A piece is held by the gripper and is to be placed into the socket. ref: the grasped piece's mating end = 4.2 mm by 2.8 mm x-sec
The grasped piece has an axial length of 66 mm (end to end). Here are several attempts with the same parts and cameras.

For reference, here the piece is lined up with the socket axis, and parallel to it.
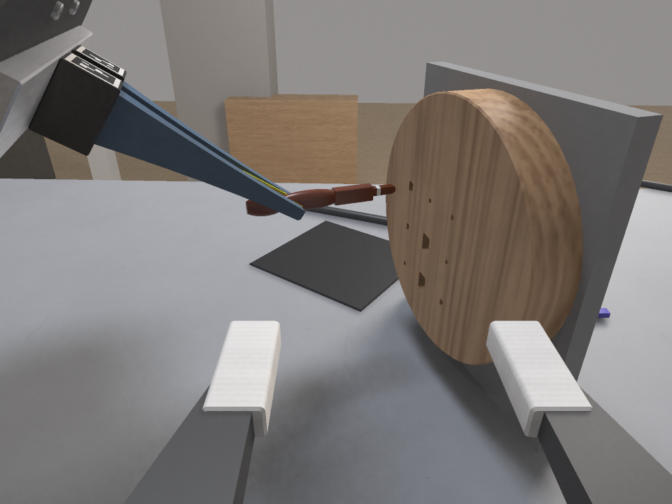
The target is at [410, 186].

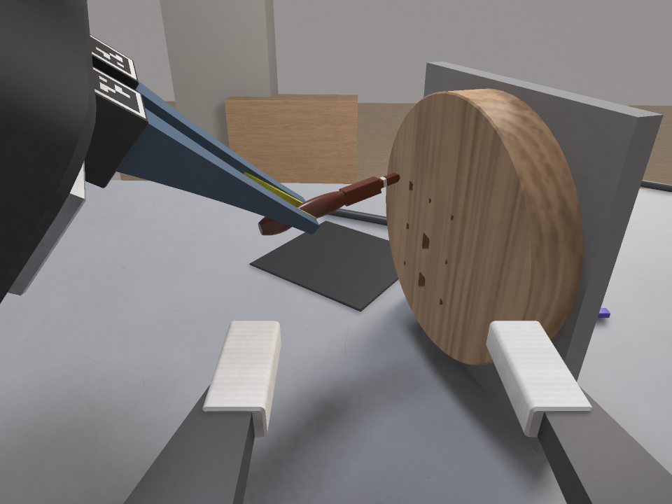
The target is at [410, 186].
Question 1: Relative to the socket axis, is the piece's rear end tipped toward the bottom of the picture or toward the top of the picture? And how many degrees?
Down, 12°

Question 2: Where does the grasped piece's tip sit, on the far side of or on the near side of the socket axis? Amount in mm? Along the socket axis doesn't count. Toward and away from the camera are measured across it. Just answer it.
Near side, 5 mm

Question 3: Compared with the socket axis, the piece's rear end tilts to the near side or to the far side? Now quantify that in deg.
Near side, 8°
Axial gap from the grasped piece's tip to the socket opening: 8 mm

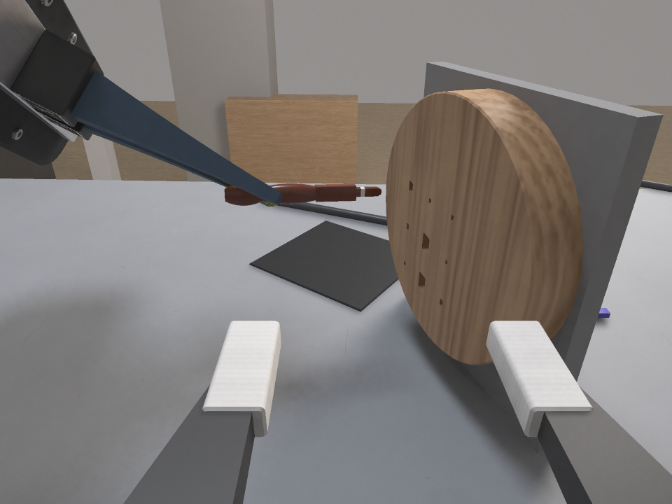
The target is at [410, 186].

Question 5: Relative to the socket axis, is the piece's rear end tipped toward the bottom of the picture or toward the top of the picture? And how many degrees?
Up, 6°

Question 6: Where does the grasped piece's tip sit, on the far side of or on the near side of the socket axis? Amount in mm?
Near side, 4 mm

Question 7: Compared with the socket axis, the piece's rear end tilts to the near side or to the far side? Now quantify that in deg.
Far side, 8°
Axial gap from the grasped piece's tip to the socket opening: 16 mm
